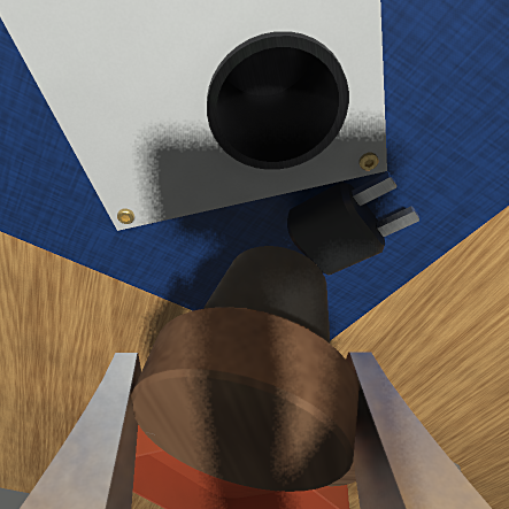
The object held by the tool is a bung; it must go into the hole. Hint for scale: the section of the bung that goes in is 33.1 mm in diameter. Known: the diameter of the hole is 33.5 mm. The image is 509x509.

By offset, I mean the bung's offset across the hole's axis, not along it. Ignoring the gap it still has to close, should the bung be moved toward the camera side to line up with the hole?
Yes
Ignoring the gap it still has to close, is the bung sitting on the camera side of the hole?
No
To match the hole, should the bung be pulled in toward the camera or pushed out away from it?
Pulled in
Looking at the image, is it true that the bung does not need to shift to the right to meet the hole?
No
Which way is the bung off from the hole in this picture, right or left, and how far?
Left, 7.2 mm
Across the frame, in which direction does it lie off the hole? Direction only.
left
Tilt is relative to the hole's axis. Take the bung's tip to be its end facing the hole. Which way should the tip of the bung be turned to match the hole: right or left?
Left
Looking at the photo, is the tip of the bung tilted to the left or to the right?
To the right.
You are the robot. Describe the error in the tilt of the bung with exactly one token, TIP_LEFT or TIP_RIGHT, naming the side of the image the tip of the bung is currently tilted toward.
TIP_RIGHT
